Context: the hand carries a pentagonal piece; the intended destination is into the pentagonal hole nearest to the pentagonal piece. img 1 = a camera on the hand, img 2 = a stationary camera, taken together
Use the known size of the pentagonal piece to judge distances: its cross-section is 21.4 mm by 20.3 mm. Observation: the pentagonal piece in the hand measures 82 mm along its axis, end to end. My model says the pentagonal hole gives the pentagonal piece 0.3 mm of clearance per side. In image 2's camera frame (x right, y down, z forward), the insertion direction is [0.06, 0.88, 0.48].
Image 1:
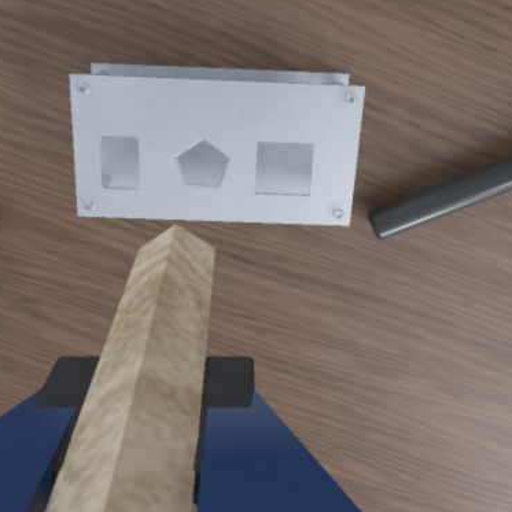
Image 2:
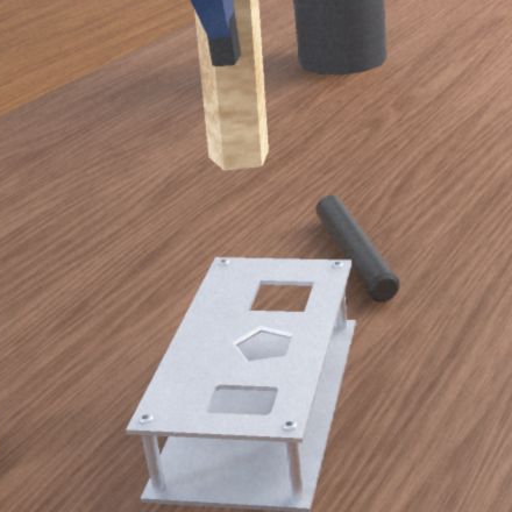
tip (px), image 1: [177, 259]
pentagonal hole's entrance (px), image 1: [202, 166]
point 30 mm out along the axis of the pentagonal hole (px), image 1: [196, 192]
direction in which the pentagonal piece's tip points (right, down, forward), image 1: [-0.01, -0.34, 0.94]
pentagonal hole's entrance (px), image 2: [263, 343]
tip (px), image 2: [239, 157]
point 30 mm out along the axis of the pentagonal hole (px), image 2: [255, 278]
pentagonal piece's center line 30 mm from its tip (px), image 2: [233, 77]
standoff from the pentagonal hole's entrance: 81.1 mm
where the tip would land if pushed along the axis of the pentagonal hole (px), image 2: [262, 345]
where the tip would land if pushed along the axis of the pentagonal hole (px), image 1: [198, 165]
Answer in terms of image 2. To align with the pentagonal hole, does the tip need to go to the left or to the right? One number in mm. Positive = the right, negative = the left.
+0.5
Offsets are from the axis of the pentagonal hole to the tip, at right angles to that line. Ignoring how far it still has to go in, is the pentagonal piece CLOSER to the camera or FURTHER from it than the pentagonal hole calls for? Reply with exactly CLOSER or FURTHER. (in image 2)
CLOSER
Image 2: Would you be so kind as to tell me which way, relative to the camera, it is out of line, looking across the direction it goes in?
Toward the camera
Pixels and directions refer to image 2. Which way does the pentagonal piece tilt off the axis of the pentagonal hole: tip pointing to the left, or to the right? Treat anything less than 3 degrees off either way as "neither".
neither
